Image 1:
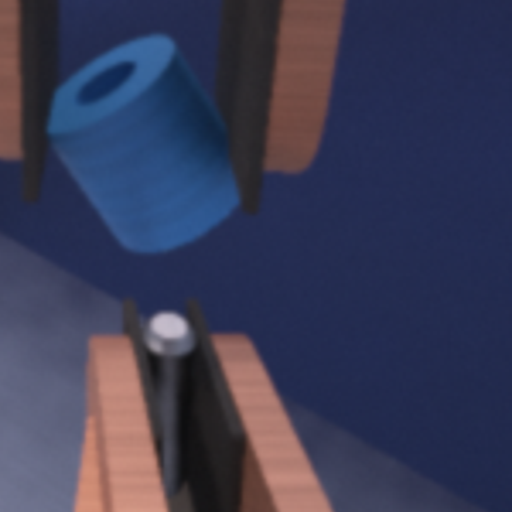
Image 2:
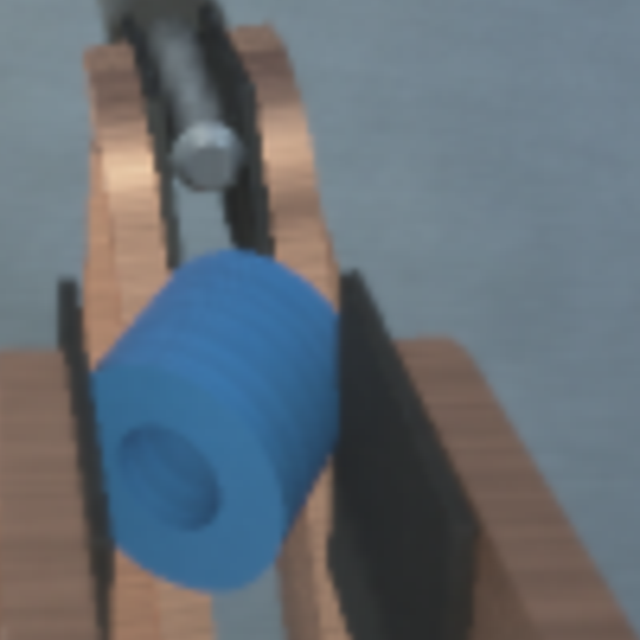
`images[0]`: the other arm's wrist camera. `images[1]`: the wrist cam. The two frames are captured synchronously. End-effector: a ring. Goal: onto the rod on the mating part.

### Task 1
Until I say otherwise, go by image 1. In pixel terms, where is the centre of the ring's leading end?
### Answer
(182, 199)
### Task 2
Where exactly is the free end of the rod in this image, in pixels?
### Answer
(169, 325)
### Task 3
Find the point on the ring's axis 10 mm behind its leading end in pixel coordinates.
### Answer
(129, 120)
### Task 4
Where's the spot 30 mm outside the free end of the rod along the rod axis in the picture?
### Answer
(185, 78)
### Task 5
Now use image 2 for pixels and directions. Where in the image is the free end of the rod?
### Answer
(210, 166)
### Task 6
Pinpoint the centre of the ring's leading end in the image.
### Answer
(257, 349)
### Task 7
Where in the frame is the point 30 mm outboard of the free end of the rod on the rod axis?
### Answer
(294, 417)
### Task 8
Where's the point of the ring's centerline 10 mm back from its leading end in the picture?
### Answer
(198, 434)
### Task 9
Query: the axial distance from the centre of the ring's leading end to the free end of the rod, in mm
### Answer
18.6
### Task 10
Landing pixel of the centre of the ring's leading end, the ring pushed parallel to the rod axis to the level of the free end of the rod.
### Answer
(211, 205)
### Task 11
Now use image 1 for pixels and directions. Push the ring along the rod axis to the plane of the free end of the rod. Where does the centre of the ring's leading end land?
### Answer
(172, 349)
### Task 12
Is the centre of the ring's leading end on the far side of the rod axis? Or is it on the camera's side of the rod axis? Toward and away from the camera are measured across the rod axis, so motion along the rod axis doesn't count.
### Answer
camera's side
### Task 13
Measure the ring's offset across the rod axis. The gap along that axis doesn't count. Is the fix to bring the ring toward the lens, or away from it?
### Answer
Away from the lens, 3.5 mm.
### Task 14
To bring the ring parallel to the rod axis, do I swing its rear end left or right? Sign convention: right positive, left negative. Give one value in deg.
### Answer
33
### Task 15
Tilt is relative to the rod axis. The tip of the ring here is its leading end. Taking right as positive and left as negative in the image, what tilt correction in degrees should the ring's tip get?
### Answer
-33°
